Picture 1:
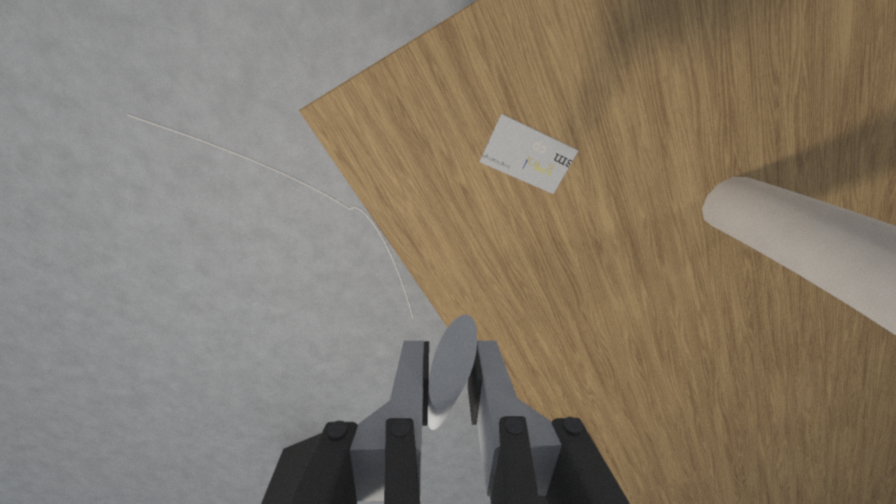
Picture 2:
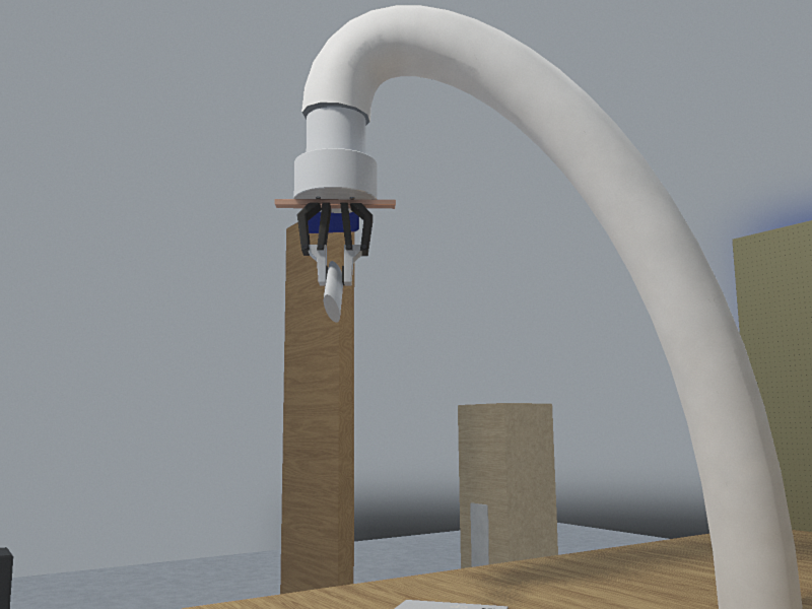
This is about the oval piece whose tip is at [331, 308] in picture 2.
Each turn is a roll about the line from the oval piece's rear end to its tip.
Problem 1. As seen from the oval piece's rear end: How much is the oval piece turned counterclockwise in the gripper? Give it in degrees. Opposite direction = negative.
-20
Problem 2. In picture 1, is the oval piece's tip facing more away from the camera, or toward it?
away
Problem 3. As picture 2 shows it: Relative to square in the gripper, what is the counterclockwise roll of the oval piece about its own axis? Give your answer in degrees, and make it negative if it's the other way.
20
